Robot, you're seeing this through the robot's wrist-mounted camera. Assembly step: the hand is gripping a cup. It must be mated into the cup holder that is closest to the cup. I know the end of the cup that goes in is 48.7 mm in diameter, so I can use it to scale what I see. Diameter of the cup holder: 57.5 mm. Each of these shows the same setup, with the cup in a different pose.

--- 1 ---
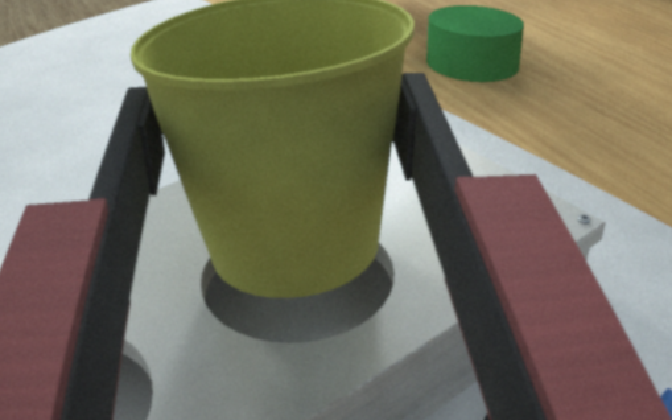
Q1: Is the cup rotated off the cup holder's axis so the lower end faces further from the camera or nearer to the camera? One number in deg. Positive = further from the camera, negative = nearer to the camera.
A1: -2.4
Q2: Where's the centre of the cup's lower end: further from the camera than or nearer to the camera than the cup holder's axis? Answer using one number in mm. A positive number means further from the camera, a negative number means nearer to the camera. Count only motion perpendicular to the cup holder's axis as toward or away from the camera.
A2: 2
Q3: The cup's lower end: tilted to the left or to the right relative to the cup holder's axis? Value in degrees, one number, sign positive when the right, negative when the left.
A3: 2.2
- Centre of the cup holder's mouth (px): (296, 273)

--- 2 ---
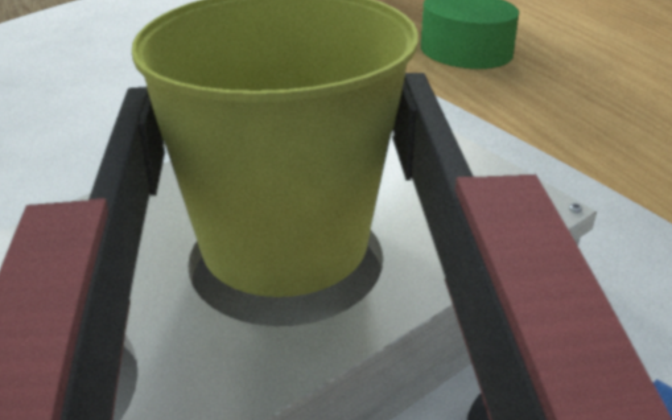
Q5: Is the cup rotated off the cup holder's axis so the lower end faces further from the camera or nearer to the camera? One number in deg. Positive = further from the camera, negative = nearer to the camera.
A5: 0.1
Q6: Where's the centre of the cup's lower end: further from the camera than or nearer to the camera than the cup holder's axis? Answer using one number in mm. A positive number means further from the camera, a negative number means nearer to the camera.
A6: 3
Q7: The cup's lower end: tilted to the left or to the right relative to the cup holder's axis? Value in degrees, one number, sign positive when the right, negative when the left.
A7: 0.0
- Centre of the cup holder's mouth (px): (285, 256)

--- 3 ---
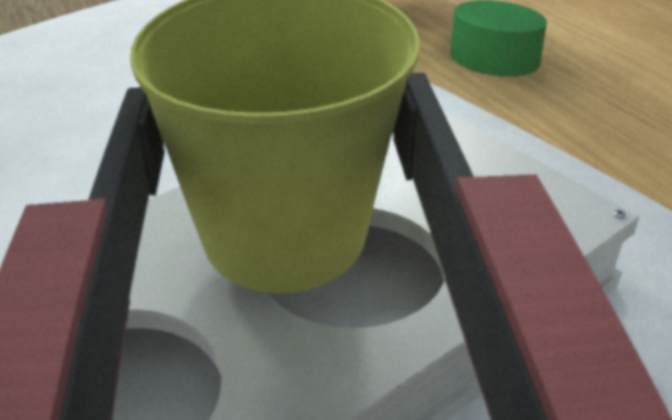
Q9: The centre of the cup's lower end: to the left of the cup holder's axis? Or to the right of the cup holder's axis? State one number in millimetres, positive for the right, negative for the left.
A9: -21
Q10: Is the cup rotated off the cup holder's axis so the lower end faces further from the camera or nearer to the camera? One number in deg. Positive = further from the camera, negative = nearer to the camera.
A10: 5.9
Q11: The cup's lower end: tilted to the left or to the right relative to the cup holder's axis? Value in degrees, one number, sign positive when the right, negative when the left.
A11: -0.3
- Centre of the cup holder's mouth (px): (352, 260)

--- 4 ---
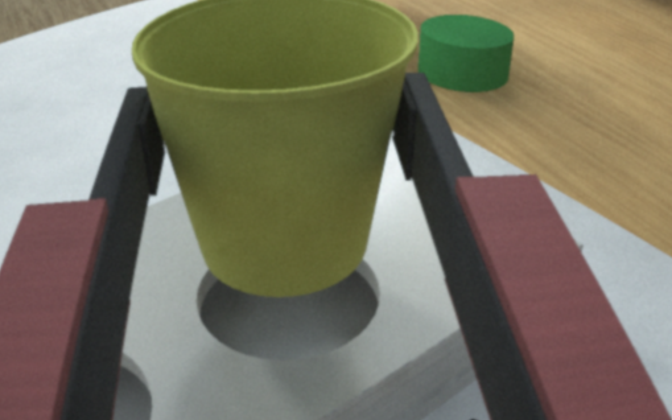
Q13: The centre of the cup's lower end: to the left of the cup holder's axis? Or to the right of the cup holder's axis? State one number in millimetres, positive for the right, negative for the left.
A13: 0
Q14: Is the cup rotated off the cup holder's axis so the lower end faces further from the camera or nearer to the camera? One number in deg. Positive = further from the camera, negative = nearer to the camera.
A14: 0.0
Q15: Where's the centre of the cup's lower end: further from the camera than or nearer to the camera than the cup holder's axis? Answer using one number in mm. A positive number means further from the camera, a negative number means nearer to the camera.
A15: 0
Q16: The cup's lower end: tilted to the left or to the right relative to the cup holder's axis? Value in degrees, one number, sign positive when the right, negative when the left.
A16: 0.0
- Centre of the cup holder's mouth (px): (287, 291)
